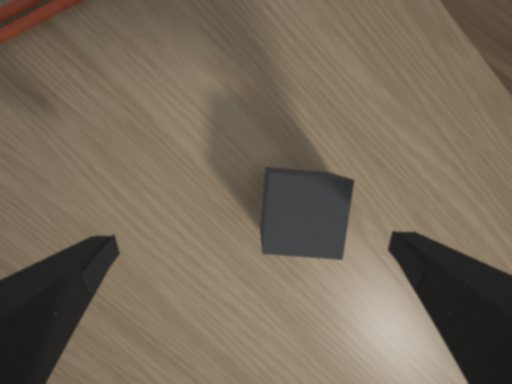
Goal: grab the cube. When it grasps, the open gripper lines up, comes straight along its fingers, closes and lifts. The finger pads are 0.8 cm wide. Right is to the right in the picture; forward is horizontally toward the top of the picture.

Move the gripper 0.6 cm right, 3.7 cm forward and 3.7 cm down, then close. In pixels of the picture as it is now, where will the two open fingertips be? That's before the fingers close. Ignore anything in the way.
[165, 139] and [368, 137]

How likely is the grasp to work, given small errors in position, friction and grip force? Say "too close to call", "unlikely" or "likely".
unlikely
